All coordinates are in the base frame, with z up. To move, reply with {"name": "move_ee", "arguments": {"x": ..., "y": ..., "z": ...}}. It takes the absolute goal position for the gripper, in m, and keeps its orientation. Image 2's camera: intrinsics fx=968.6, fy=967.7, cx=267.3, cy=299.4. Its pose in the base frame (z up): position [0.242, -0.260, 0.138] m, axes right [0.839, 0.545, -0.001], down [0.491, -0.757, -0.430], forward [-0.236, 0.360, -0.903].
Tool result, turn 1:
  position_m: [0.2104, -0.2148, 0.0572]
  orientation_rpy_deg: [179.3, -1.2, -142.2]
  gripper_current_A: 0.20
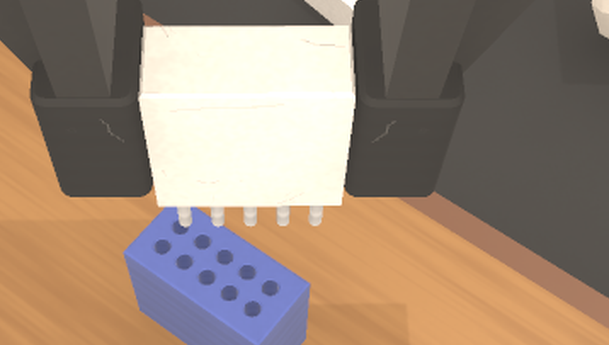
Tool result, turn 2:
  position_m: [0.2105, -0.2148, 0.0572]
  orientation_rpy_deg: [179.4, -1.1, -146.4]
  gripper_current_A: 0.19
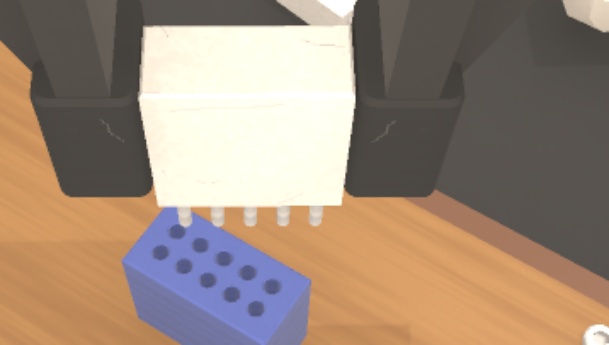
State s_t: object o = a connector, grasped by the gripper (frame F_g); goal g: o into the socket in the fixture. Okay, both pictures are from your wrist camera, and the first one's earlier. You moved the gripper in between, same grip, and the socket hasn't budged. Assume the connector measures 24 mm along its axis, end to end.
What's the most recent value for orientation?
[179.4, -1.1, -146.4]

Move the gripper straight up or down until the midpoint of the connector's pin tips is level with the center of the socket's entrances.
{"name": "move_ee", "arguments": {"x": 0.2105, "y": -0.2148, "z": 0.0435}}

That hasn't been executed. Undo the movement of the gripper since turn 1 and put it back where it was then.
{"name": "move_ee", "arguments": {"x": 0.2104, "y": -0.2148, "z": 0.0572}}
